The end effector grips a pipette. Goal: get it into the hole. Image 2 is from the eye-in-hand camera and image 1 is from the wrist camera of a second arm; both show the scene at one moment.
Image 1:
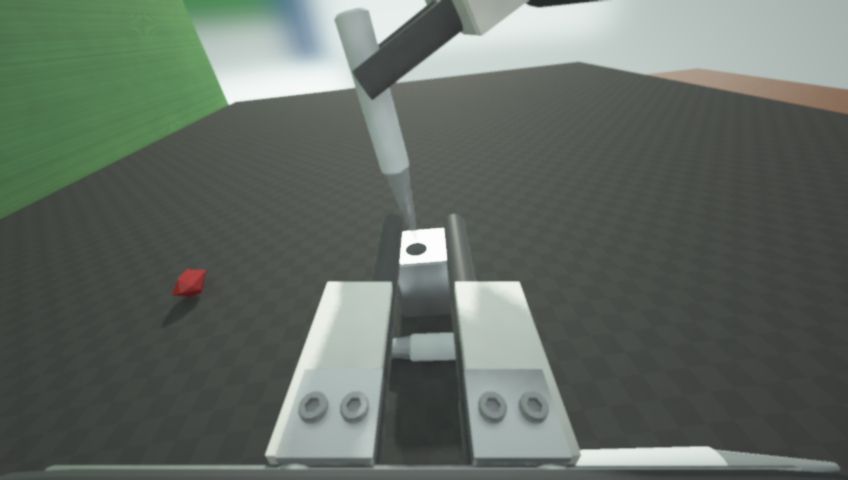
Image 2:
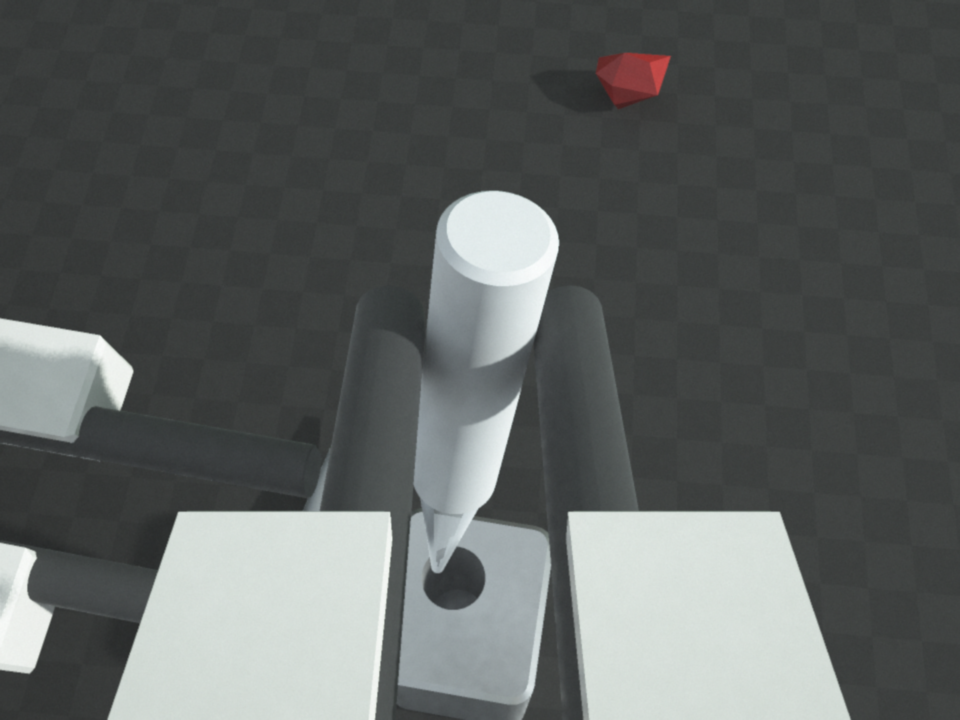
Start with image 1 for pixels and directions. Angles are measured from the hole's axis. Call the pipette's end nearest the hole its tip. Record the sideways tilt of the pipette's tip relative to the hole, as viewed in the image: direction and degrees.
Right, 7.3°
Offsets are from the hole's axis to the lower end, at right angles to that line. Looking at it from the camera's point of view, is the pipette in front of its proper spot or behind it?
front
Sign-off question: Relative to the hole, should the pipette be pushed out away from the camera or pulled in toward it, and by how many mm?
Out away from the camera, 2.8 mm
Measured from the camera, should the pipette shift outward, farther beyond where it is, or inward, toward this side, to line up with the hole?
Outward
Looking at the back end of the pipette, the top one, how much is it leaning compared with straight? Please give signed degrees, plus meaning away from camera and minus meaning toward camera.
+5.3°
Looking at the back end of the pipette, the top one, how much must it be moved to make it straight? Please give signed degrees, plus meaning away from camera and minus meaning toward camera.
-5.3°
